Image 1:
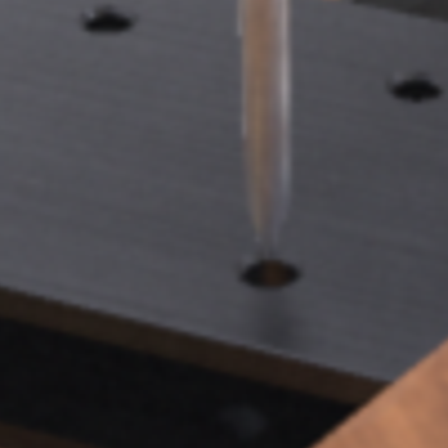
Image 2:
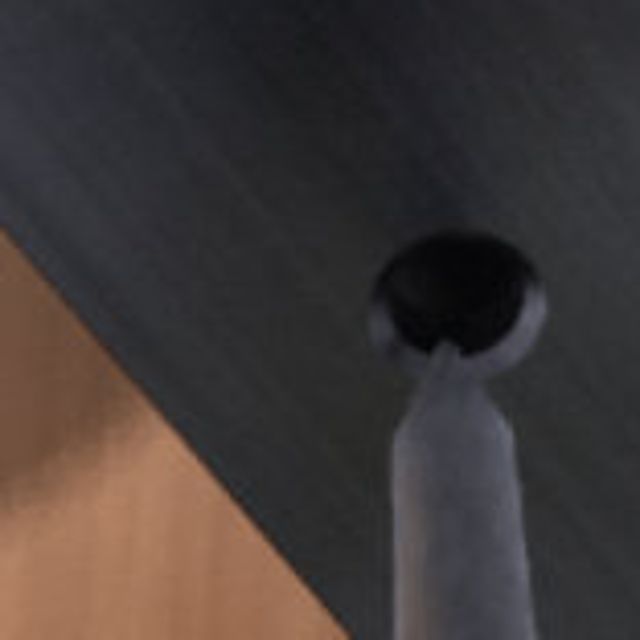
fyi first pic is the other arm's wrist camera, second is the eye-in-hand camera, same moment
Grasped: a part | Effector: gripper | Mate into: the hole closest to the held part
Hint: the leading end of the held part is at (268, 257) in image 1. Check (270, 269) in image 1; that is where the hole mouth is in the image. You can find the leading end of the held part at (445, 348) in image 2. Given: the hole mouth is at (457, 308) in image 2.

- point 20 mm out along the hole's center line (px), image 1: (265, 136)
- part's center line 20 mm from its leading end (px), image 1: (265, 124)
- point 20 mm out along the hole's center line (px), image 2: (474, 553)
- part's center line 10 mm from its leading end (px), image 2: (454, 471)
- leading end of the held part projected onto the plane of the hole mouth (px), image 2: (444, 321)
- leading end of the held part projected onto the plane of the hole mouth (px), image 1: (268, 273)

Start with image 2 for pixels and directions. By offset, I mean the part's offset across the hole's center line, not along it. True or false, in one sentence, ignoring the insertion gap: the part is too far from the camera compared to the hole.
True, it is too far from the camera.

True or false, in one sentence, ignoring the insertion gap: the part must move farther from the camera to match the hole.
False, it must not move farther from the camera.

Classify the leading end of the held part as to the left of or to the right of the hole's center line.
left

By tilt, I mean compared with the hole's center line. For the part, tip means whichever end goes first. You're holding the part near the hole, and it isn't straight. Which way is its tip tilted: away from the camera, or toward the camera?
toward

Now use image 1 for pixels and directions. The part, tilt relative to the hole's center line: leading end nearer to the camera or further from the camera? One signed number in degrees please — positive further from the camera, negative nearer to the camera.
1

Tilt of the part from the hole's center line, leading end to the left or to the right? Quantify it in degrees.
left, 1°
